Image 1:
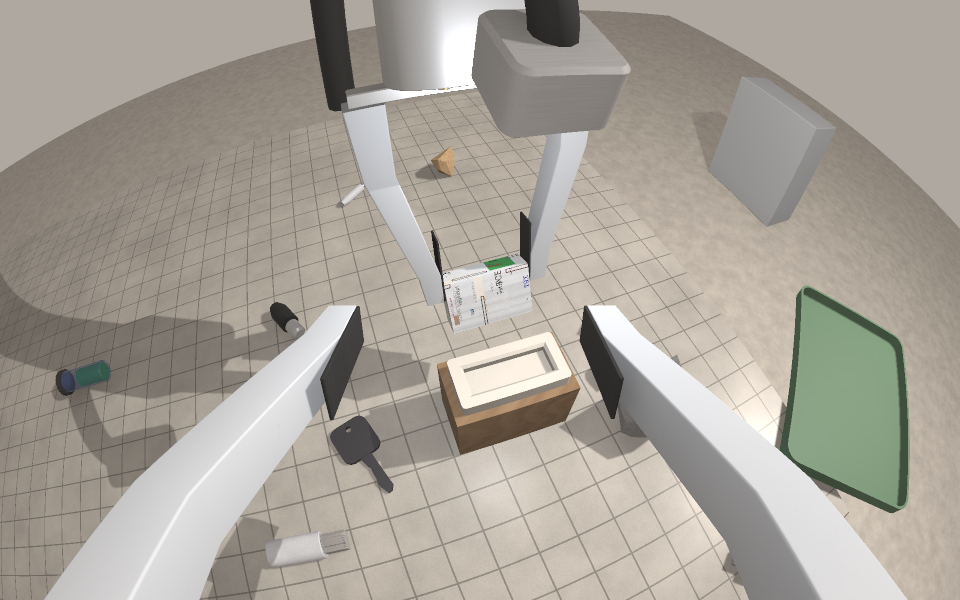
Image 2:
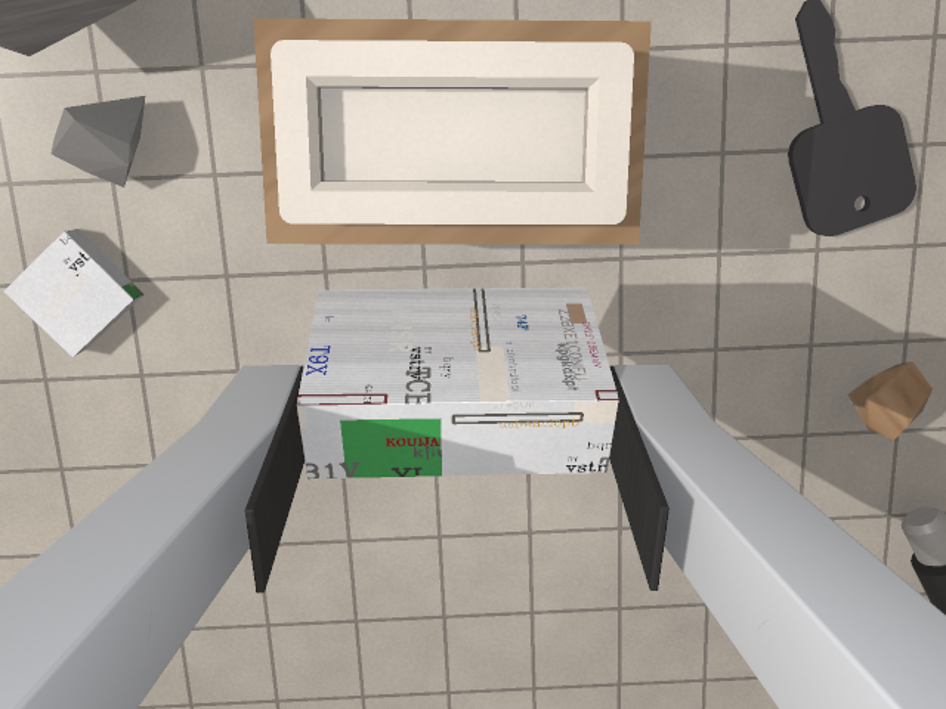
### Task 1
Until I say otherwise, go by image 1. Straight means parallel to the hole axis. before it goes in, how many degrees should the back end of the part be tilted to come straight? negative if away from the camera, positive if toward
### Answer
+21°

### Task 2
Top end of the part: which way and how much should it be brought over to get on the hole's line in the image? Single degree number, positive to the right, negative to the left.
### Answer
11°

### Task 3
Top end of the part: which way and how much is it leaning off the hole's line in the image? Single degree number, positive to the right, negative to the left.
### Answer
-11°

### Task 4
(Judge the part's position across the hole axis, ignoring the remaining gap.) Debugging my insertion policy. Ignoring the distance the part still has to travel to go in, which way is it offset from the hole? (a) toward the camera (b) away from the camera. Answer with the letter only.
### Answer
b

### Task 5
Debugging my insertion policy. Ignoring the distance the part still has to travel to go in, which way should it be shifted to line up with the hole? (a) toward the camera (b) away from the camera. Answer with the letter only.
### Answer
a

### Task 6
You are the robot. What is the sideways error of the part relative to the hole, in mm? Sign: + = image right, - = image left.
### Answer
-13.5 mm

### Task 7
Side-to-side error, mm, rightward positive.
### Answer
-13.5 mm

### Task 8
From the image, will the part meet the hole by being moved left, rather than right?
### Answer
No
